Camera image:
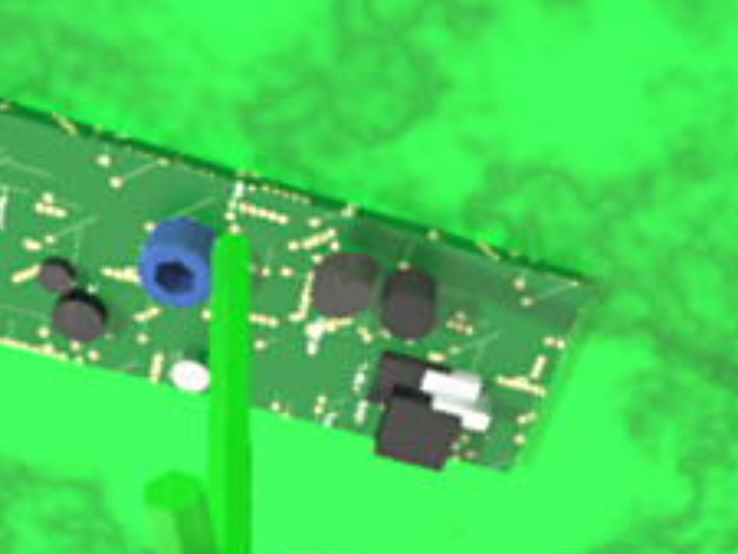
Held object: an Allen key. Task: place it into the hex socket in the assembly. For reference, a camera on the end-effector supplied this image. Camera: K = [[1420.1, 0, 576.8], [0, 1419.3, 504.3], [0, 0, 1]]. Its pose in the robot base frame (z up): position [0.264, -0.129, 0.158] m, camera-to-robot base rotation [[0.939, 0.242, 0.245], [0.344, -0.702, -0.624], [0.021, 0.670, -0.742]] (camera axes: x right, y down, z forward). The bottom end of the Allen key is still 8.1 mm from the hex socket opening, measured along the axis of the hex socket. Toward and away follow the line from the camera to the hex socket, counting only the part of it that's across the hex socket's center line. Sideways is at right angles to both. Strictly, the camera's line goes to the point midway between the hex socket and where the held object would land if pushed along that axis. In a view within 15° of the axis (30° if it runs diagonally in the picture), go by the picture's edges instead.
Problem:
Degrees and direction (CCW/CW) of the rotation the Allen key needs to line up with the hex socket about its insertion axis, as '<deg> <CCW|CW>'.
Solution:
20 CW
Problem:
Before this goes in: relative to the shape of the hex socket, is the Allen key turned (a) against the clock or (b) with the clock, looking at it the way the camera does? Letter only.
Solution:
a
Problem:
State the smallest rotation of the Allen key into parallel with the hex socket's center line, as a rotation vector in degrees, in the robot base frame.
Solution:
[1, -8, 0]
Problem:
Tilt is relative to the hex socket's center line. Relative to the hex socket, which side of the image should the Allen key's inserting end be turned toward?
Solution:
Right
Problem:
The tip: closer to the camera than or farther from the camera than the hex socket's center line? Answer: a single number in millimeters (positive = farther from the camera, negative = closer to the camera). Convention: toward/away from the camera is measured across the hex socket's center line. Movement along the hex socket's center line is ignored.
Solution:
-12.5
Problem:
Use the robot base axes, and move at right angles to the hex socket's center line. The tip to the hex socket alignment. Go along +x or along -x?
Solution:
-x
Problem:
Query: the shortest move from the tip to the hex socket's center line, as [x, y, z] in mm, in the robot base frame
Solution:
[-6.0, -12.1, 0.0]
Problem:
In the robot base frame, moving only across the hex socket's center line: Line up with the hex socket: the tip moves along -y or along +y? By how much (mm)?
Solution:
-y, 12.1 mm
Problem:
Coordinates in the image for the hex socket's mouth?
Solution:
(174, 278)
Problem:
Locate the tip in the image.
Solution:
(231, 247)
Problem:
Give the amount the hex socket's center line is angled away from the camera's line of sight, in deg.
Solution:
36°
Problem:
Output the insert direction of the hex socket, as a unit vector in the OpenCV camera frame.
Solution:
[-0.02, -0.67, 0.74]
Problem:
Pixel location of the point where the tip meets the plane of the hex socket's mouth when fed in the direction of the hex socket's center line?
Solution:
(242, 210)
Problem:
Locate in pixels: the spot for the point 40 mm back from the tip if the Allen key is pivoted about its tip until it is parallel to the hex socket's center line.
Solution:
(163, 477)
